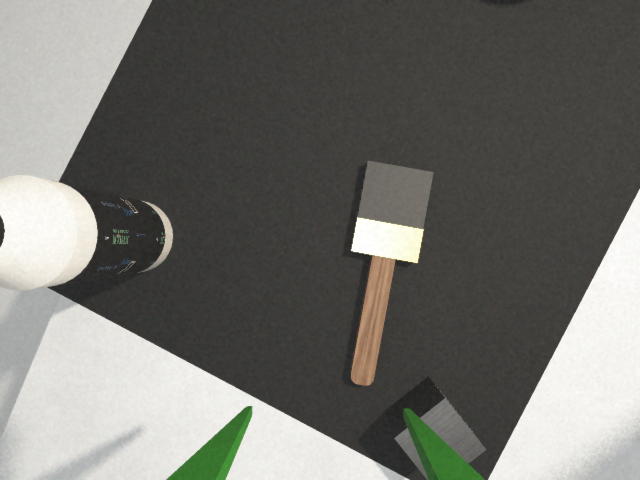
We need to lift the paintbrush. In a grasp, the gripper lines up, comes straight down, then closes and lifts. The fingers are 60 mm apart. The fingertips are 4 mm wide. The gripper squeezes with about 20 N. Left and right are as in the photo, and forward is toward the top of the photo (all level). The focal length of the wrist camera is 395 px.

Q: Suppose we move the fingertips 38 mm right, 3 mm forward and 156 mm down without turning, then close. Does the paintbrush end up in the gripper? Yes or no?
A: Yes

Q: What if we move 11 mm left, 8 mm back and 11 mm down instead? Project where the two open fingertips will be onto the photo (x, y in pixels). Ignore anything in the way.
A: [232, 417] and [373, 419]
